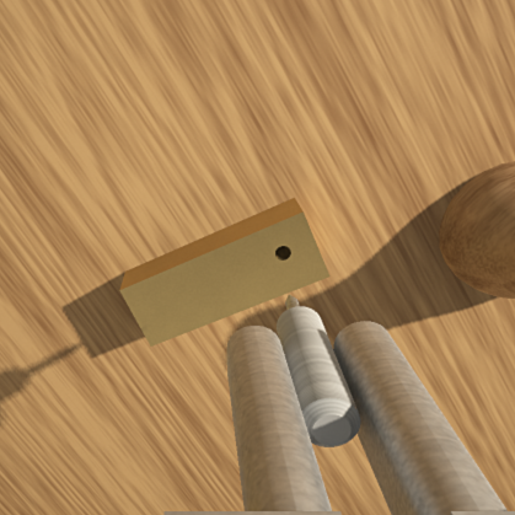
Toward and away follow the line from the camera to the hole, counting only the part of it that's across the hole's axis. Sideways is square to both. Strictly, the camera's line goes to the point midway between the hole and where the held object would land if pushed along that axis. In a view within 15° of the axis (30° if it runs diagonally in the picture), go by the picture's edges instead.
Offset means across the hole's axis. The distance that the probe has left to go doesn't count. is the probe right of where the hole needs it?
no
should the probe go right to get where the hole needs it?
yes
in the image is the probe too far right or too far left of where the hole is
too far left
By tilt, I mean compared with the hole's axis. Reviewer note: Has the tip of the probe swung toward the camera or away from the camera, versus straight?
The tip has swung 2° away from the camera.
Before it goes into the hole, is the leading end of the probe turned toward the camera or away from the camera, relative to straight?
away
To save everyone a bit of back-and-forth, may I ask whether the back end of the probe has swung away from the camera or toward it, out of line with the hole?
Toward
